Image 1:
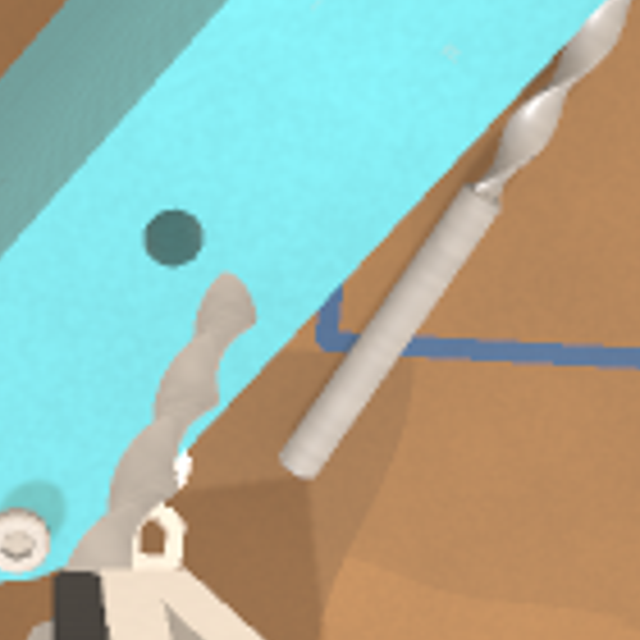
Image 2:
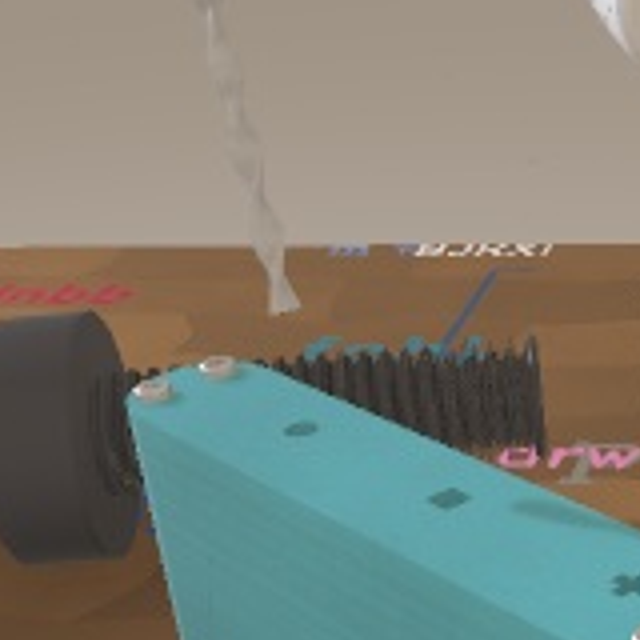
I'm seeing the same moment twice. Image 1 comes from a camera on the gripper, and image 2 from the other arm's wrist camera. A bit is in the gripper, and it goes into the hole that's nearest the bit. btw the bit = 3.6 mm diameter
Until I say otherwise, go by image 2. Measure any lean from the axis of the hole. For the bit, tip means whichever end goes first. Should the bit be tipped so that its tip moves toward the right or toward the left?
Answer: Its tip should move toward the left.
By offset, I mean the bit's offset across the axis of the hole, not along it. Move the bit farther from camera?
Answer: Yes
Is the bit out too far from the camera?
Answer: No
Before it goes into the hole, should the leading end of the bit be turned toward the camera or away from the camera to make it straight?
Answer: away
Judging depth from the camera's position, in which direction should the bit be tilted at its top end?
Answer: Toward the camera's position
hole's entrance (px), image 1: (173, 238)
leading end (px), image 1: (237, 295)
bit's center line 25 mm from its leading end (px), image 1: (120, 533)
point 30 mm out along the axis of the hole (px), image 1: (215, 411)
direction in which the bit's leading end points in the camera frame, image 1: [0.33, -0.51, 0.79]
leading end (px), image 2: (286, 311)
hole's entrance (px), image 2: (301, 429)
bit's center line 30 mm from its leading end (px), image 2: (215, 29)
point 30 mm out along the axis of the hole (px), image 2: (257, 169)
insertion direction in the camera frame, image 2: [0.07, 0.86, 0.51]
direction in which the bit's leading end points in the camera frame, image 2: [0.22, 0.96, 0.16]
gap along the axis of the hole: 15.2 mm
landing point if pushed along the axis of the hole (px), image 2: (308, 439)
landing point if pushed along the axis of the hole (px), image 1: (214, 216)
